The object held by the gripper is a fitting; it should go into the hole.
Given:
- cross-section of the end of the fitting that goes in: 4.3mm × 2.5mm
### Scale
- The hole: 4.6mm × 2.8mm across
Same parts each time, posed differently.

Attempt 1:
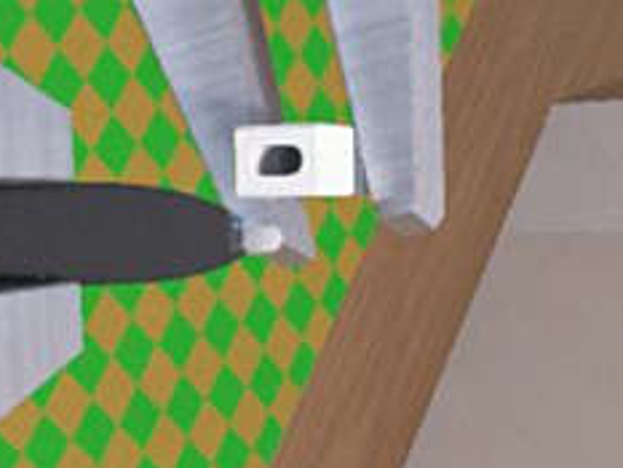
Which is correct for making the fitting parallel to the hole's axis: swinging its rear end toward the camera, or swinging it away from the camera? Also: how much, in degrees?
away, 3°
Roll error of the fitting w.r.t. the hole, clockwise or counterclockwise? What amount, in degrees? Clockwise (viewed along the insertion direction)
counterclockwise, 2°
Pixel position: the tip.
(257, 238)
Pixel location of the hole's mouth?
(276, 160)
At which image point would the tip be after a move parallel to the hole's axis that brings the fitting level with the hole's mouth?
(264, 238)
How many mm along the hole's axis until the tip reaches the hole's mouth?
2.1 mm

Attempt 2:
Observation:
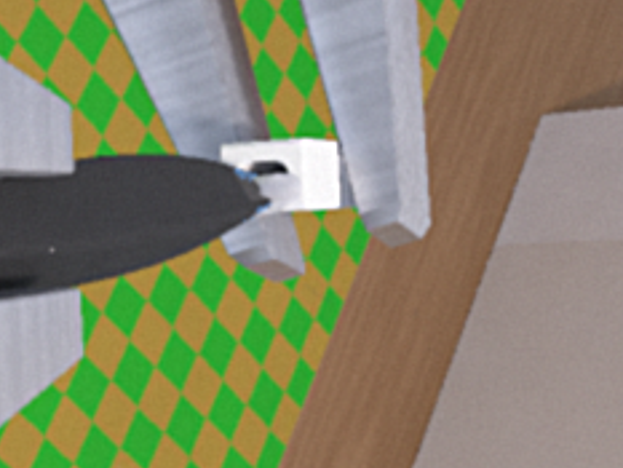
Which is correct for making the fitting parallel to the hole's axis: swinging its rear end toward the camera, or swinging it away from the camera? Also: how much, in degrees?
0°
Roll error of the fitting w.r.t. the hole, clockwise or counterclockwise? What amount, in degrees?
counterclockwise, 29°
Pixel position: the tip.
(280, 193)
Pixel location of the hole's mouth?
(262, 176)
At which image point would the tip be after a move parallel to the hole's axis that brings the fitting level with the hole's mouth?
(293, 193)
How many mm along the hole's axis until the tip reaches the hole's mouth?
4.4 mm

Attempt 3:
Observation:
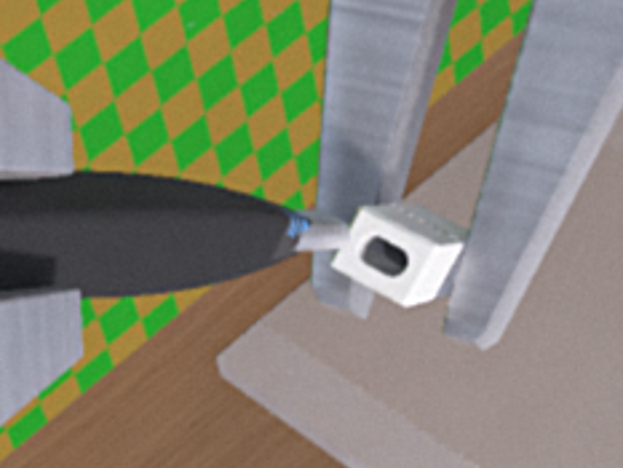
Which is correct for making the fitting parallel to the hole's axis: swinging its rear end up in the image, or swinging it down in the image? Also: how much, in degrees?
down, 1°
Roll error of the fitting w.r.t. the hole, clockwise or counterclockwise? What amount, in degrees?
counterclockwise, 2°
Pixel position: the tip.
(327, 229)
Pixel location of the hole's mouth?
(382, 255)
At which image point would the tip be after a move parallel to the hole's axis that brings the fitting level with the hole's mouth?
(354, 227)
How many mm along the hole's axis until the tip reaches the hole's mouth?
Can't tell exactly when looking along the axis: probably 0 to 16 mm. A look from the side would settle it.
